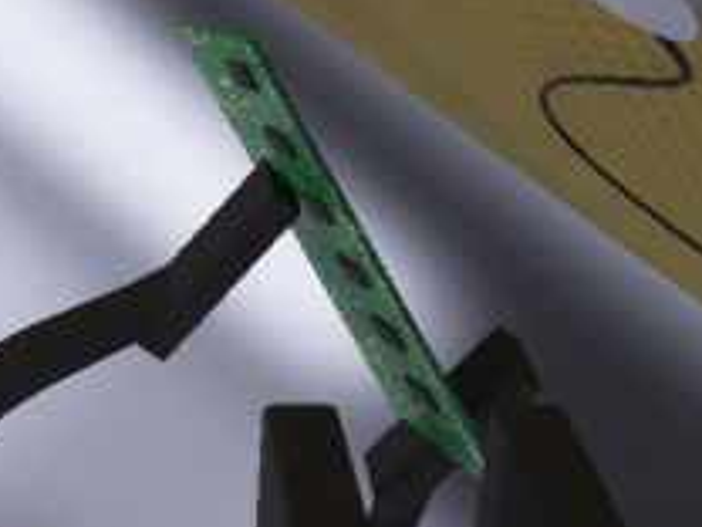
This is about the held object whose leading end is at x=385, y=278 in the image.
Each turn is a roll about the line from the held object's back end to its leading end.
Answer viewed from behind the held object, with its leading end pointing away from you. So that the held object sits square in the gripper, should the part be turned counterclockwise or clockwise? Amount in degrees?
Clockwise, 23 degrees

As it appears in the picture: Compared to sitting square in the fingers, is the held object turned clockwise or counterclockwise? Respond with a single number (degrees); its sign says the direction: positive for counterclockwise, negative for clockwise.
-23

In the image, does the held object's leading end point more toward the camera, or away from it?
Toward
